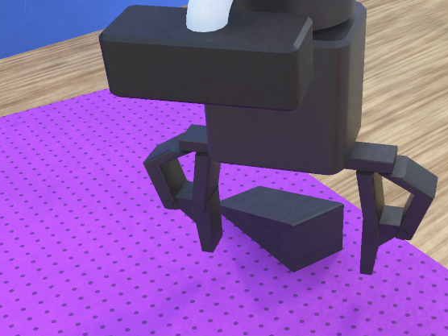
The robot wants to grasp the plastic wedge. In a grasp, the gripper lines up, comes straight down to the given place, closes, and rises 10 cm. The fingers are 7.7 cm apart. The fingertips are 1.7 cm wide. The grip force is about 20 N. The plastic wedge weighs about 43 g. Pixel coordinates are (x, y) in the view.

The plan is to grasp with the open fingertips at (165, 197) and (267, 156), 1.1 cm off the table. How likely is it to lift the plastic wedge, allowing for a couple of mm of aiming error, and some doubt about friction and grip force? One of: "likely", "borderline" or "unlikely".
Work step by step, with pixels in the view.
Way in: clear.
Between the pads: nothing. They close 2.8 cm to the side of it.
Answer: unlikely
